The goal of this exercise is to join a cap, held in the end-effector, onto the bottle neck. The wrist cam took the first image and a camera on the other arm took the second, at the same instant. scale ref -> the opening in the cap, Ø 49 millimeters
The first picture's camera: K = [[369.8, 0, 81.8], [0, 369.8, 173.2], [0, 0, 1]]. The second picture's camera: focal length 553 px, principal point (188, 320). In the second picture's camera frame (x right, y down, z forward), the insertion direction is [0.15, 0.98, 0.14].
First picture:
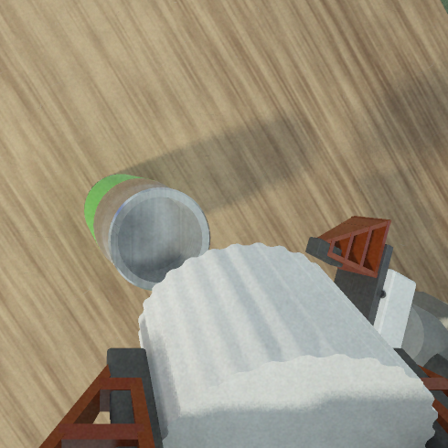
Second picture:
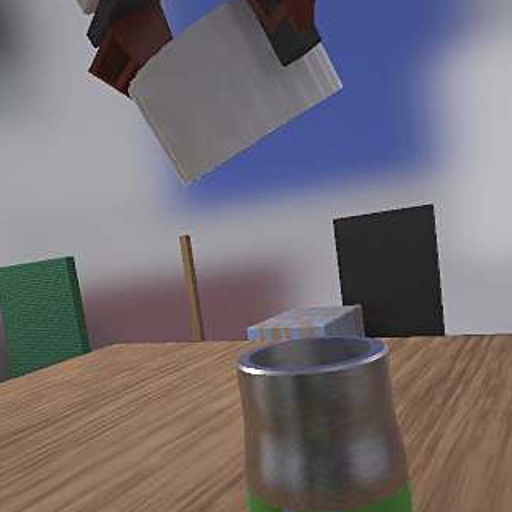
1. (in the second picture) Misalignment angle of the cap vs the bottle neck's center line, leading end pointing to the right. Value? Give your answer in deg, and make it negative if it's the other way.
22
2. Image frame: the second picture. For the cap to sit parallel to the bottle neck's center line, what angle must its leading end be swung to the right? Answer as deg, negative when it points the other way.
-22
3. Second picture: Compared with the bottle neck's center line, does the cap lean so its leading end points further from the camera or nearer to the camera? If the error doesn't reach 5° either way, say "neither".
Further
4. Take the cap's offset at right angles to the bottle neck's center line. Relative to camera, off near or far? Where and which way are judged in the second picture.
Near
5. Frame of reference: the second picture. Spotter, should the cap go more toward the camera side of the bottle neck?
No
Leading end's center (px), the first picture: (234, 322)
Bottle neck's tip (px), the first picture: (160, 240)
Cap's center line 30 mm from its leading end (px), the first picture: (288, 437)
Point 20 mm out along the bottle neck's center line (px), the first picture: (174, 250)
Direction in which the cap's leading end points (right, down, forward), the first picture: [0.00, -0.42, 0.91]
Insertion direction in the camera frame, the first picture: [-0.08, -0.04, 1.00]
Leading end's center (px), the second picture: (260, 139)
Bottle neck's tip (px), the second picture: (309, 351)
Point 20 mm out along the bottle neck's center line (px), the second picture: (301, 290)
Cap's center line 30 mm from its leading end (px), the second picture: (209, 46)
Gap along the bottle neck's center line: 0.0677 m
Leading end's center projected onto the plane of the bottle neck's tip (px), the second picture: (289, 357)
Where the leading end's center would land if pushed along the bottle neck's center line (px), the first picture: (162, 258)
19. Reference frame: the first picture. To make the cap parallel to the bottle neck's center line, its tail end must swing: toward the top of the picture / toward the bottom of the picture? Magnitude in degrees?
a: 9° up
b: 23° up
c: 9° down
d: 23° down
b
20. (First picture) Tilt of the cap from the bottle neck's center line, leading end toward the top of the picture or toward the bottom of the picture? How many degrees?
Up, 23°
